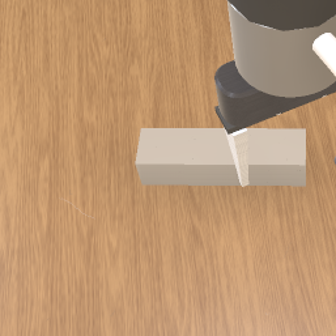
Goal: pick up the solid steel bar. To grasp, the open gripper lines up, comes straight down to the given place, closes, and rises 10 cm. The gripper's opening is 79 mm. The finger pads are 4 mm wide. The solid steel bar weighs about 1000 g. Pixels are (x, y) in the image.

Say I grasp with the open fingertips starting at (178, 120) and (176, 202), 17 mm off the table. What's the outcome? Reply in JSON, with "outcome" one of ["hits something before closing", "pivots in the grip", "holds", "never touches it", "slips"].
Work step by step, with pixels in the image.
Way in: clear.
The fingers overlap it by 12 mm from their tips.
Width at the pads: 34 mm
Once gripped, the pads press on it head-on.
Weight: about 1000 g
Center of mass: (223, 157), 36 mm horizontally from the middle of where it's gripped
That's more twist than the pads can resist.
Answer: {"outcome": "pivots in the grip"}
